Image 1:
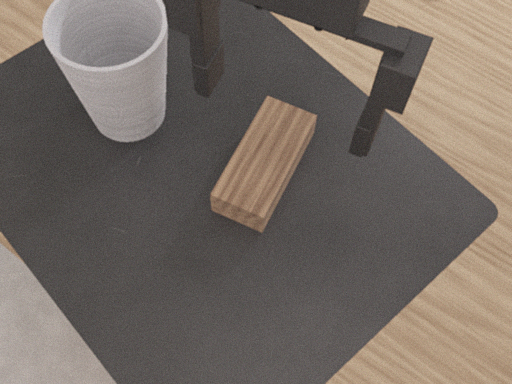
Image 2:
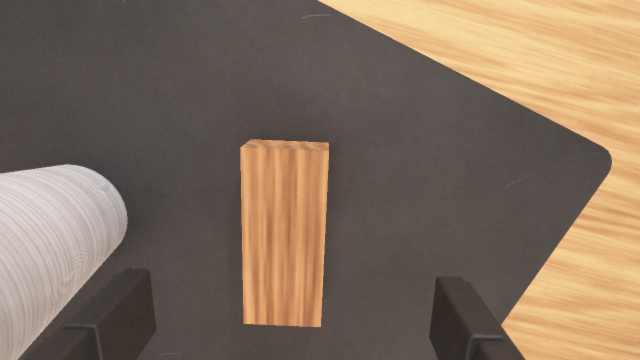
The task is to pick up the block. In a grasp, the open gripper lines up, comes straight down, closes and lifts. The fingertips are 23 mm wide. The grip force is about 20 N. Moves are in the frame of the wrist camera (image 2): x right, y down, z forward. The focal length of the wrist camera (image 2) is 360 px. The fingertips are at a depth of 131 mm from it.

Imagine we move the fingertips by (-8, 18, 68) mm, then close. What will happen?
It's held firmly, and lifts cleanly.

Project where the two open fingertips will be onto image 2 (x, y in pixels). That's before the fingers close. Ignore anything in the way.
(196, 292) and (379, 297)

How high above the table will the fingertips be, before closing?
23 mm

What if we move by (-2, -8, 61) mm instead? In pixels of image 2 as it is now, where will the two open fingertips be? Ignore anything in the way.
(202, 247) and (392, 252)

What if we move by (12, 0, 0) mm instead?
(186, 300) and (465, 308)

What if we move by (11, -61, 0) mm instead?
(183, 132) and (461, 138)

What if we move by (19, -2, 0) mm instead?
(206, 296) and (484, 303)

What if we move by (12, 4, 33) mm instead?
(213, 285) and (435, 291)

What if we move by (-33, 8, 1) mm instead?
(65, 320) and (339, 327)
